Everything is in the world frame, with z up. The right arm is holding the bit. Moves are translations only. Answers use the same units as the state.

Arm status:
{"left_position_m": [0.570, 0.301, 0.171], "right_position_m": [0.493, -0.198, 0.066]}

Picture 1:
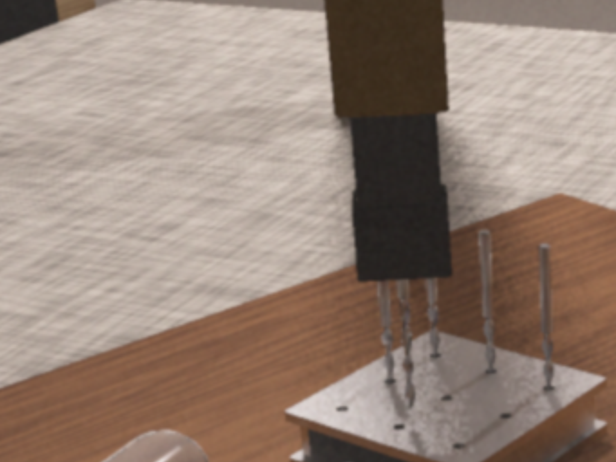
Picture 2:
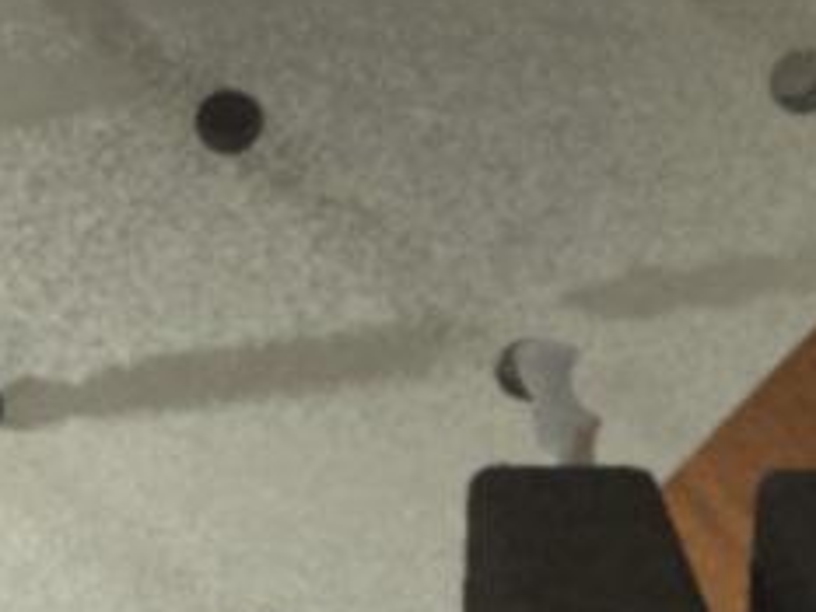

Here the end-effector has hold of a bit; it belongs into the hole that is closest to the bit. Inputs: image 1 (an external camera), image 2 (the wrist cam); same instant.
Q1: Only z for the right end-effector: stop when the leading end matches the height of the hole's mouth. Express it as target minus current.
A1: [0.000, 0.000, -0.006]
